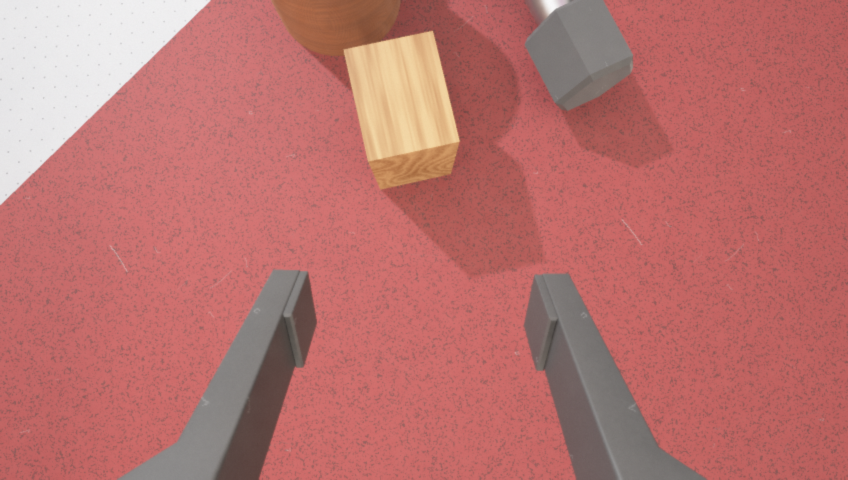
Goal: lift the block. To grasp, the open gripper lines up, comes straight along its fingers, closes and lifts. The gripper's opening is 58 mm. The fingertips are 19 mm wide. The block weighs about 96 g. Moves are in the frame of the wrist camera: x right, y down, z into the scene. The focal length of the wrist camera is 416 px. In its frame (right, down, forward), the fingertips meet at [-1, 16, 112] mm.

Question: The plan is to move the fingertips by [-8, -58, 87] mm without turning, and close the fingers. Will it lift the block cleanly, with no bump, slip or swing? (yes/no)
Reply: no

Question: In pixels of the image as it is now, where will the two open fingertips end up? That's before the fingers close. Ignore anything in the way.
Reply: [345, 151] and [466, 153]
